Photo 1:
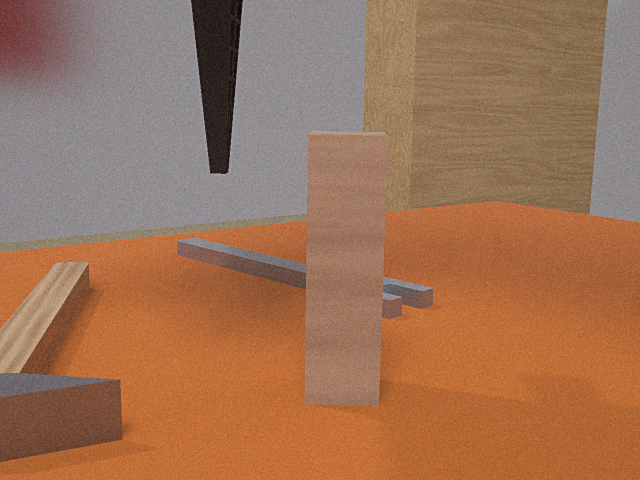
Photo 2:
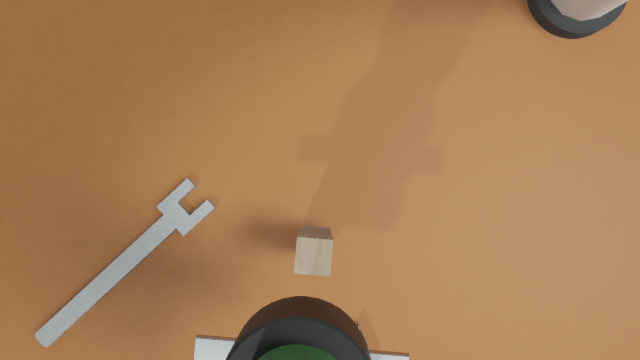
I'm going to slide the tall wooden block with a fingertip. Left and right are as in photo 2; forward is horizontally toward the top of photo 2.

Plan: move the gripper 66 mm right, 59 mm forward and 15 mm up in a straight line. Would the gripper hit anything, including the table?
No.
